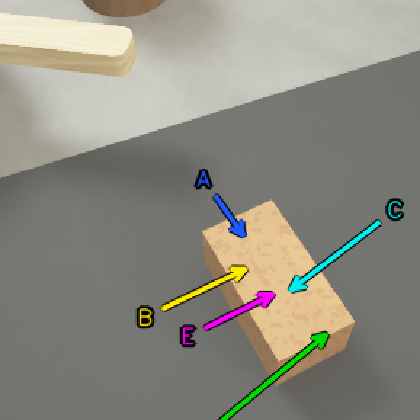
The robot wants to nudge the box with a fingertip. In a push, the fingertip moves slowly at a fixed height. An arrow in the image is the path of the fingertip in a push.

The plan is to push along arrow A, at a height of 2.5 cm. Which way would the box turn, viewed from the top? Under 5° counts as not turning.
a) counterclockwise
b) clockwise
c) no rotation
c
